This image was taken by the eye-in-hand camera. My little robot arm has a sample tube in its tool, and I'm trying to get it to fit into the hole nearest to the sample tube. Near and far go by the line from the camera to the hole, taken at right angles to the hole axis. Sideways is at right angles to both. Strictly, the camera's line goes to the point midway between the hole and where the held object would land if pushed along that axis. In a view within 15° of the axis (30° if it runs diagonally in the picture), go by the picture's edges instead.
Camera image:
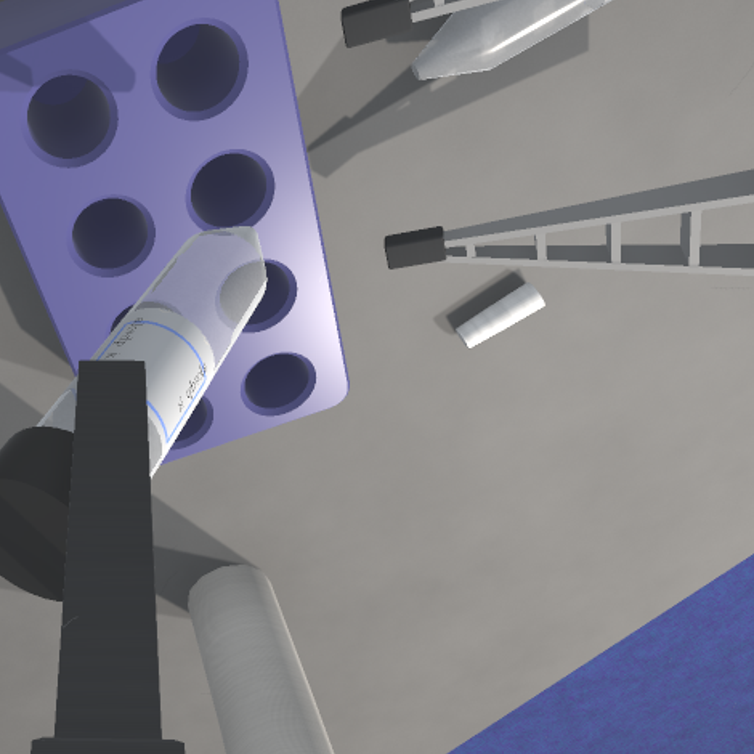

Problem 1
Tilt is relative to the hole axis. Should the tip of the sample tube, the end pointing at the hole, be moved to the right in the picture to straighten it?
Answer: No
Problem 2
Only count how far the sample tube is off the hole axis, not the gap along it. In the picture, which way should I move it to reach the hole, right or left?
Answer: right
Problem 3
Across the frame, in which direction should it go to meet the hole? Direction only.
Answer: right
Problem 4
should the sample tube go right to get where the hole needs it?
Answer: yes
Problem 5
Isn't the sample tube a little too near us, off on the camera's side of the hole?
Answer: Yes
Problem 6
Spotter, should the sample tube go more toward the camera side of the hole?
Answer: No
